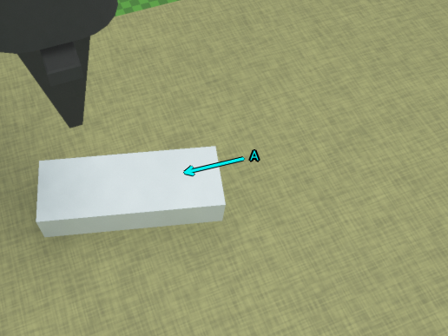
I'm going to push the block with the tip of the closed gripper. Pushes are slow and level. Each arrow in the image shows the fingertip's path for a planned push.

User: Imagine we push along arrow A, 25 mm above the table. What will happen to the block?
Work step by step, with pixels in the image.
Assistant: The push goes from (242, 158) to (185, 172).
In the image, it goes mostly left.
The center of mass is at (131, 191). Projected to the push's height, it's at (130, 185).
The push's line passes through the center of mass.
Pushing left, through the center of mass, slides it with almost no turn.
Answer: It slides along with almost no turn.
